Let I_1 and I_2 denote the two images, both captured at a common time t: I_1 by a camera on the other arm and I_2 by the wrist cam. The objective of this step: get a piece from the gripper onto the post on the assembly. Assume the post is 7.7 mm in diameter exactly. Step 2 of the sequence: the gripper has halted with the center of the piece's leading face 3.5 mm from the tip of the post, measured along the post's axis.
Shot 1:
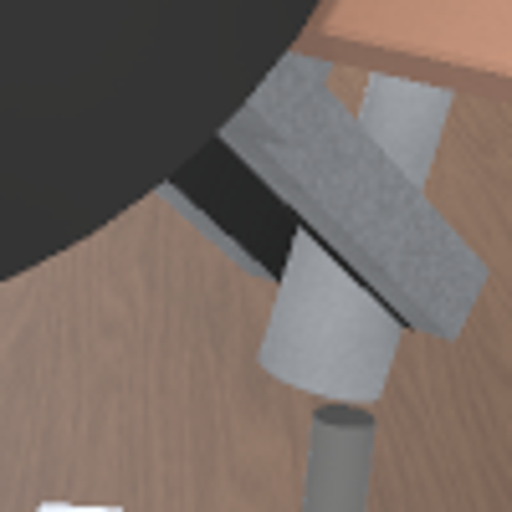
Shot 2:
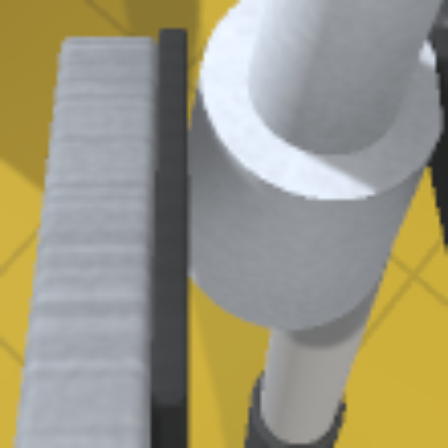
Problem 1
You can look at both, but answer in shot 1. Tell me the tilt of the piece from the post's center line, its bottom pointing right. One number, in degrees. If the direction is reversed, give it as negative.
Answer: -11
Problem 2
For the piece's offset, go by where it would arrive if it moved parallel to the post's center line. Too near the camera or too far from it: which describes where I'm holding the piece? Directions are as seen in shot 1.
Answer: Too far from it.
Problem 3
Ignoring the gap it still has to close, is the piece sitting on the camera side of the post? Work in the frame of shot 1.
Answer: No
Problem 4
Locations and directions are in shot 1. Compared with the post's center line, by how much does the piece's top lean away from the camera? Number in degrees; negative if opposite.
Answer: 4
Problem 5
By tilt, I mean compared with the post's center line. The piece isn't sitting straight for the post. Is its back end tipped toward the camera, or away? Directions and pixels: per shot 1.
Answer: Away
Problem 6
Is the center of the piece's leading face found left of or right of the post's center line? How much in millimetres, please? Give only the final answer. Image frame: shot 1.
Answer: Left, 4 mm
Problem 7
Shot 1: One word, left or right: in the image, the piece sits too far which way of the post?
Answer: left
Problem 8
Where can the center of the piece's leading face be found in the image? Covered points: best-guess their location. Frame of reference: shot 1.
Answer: (318, 378)
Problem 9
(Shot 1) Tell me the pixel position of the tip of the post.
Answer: (344, 416)
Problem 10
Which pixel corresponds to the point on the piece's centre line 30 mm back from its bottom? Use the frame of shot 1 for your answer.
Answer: (394, 141)
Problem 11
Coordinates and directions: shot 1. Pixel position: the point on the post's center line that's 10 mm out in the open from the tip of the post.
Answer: (354, 337)
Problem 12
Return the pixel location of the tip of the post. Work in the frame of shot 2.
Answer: (339, 235)
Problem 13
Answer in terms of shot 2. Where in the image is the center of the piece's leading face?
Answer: (280, 223)
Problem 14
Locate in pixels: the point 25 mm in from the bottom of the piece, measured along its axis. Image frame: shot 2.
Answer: (340, 33)
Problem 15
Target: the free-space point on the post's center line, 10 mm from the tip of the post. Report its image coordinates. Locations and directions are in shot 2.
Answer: (350, 193)
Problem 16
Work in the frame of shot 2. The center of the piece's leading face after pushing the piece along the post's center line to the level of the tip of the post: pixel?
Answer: (278, 237)
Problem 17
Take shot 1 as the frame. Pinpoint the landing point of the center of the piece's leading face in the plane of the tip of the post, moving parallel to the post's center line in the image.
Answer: (315, 405)
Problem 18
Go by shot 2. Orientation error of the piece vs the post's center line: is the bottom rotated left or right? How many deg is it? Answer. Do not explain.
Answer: Left, 4 deg
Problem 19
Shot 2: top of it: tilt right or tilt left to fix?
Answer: left
